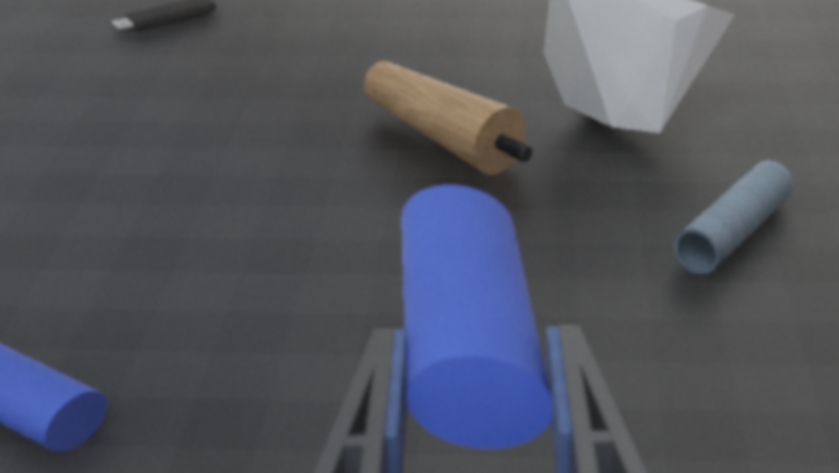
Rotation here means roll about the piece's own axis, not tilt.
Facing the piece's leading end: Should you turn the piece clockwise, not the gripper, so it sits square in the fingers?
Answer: yes
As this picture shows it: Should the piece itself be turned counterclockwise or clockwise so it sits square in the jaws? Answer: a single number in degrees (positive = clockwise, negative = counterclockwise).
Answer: -16.3
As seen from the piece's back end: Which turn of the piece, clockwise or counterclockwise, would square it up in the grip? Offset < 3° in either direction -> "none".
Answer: counterclockwise
